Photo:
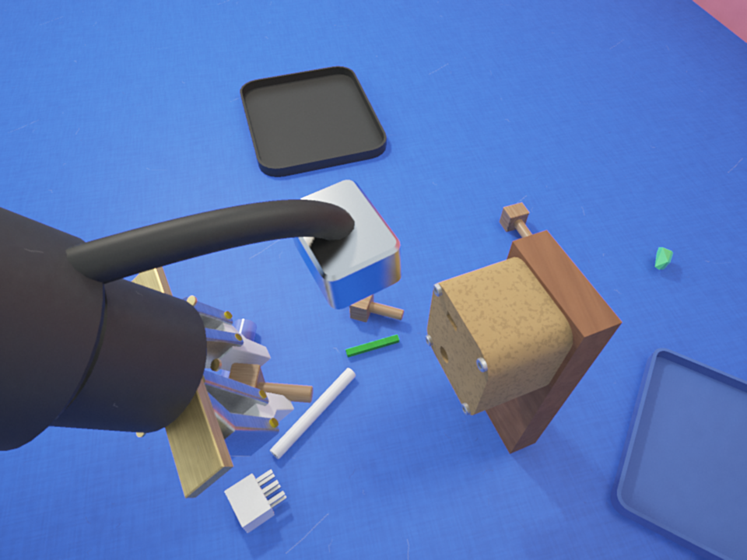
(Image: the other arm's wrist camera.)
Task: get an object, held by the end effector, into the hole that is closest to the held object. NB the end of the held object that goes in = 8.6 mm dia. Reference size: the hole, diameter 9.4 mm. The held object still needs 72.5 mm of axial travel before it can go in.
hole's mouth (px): (444, 354)
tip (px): (312, 394)
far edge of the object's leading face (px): (312, 394)
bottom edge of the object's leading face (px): (311, 402)
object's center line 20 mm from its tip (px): (272, 391)
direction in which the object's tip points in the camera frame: [1.00, 0.07, -0.03]
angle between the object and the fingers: 61 deg
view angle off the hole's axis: 72 deg
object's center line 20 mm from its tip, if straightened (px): (273, 408)
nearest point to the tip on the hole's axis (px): (314, 402)
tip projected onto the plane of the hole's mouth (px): (440, 347)
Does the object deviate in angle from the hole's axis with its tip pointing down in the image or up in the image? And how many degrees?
down, 24 deg
